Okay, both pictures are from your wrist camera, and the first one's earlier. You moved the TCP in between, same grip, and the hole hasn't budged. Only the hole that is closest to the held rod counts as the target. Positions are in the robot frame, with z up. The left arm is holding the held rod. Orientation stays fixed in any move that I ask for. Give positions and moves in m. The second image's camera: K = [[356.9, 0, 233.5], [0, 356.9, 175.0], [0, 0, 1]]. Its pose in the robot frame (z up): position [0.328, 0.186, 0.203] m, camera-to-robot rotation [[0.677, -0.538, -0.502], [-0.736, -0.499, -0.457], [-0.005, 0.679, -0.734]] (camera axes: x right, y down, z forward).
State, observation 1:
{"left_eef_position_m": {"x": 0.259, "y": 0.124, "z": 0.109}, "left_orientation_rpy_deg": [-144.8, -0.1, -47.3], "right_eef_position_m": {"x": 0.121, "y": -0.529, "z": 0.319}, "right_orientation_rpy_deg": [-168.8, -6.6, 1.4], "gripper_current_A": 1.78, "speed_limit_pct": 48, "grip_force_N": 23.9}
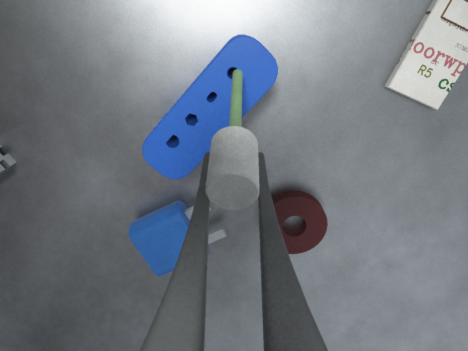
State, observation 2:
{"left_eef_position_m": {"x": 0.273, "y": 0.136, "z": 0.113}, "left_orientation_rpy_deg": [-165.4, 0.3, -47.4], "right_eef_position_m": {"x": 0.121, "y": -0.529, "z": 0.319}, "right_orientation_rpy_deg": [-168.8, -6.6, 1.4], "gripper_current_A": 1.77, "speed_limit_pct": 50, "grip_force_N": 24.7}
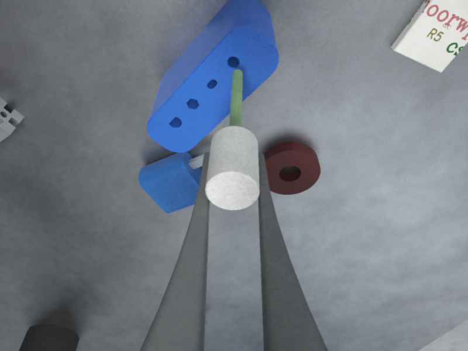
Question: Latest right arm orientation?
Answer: [-168.8, -6.6, 1.4]

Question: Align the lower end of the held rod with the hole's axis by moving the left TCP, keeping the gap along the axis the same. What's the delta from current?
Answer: {"x": -0.002, "y": 0.001, "z": 0.000}

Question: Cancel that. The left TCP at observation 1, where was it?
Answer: {"x": 0.259, "y": 0.124, "z": 0.109}

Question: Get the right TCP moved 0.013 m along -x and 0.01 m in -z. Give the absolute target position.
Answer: {"x": 0.108, "y": -0.529, "z": 0.309}
